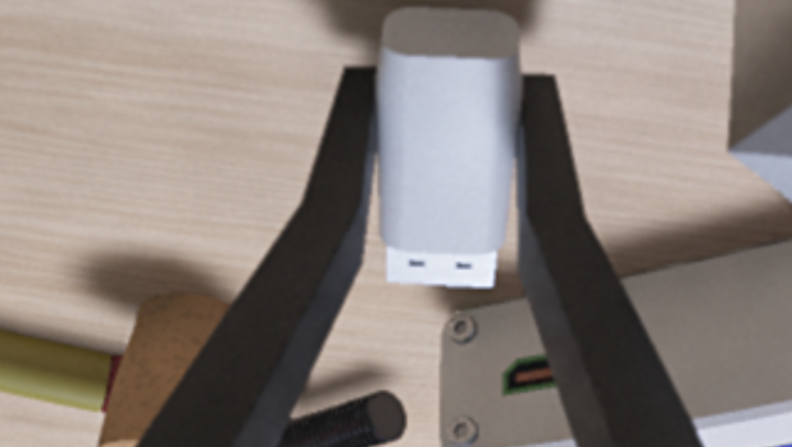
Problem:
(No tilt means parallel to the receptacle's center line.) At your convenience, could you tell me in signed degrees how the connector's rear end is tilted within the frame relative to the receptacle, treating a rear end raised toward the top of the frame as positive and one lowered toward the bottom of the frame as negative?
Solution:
+11°

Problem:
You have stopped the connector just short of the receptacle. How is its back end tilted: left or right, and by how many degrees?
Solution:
Right, 26°

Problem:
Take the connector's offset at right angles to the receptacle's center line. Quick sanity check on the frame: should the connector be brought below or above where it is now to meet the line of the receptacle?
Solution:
Above
